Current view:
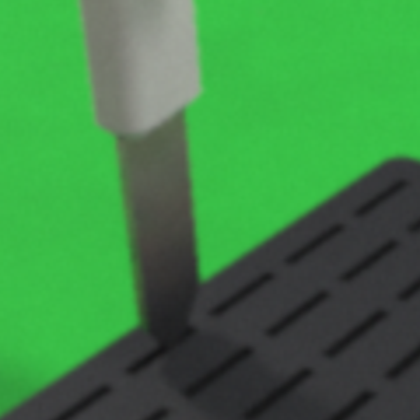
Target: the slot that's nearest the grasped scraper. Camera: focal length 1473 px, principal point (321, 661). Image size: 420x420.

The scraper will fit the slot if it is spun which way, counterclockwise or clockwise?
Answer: clockwise
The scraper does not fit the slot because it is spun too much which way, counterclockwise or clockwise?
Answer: counterclockwise
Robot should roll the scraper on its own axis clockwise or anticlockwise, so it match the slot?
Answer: clockwise
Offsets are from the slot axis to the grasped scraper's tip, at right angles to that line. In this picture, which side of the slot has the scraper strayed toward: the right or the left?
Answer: It has strayed toward the right.
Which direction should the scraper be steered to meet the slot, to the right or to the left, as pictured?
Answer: It should be steered to the left.
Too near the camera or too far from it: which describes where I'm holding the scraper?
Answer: Too far from it.
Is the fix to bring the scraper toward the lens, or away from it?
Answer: Toward the lens, 2.5 mm.
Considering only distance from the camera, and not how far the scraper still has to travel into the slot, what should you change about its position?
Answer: Move it closer to the camera
